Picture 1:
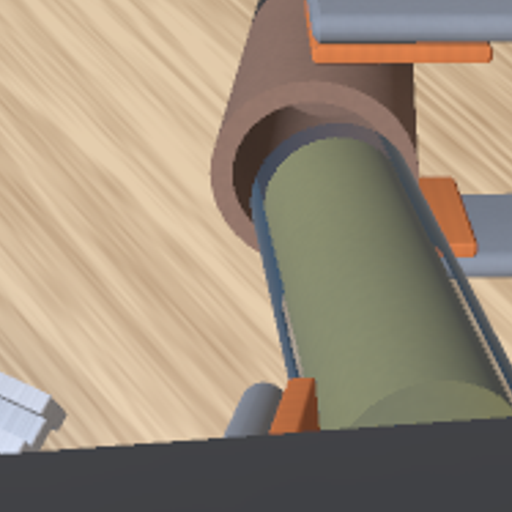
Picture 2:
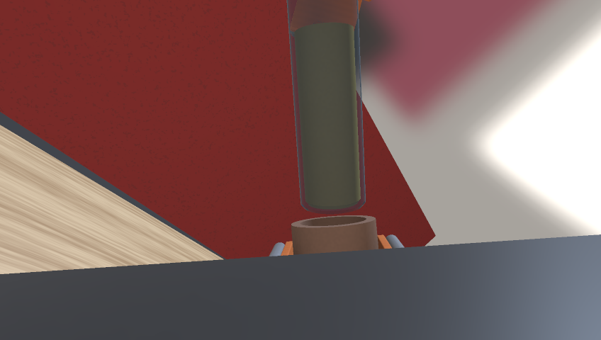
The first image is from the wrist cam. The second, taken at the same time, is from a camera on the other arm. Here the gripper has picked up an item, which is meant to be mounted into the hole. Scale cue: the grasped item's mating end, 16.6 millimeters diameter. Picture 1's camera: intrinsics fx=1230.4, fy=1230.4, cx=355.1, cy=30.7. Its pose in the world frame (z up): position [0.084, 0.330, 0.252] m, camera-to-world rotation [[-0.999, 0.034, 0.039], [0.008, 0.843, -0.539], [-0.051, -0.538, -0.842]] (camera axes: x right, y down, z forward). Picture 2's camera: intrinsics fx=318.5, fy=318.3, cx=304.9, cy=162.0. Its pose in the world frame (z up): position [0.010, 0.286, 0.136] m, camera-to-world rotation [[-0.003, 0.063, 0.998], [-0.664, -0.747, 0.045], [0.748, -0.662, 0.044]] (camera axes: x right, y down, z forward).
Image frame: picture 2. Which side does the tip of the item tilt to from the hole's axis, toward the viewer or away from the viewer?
away
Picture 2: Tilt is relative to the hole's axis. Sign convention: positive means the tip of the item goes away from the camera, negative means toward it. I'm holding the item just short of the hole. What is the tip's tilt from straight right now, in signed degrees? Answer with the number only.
12
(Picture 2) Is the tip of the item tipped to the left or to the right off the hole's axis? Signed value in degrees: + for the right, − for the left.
-2
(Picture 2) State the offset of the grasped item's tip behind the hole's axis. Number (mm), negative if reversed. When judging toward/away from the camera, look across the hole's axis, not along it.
-1.9
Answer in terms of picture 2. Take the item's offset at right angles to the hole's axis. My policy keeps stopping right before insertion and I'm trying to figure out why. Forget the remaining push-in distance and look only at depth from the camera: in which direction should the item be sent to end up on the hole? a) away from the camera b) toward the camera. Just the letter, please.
a
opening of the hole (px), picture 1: [314, 177]
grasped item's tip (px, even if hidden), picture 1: [331, 194]
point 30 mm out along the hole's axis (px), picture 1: [294, 345]
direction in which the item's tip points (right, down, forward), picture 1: [-0.18, -0.32, 0.93]
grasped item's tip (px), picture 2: [333, 205]
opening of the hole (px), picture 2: [332, 220]
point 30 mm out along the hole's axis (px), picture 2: [323, 108]
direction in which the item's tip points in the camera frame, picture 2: [0.06, 0.99, 0.14]
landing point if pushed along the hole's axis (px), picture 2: [334, 221]
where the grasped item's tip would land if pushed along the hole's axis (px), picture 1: [332, 174]
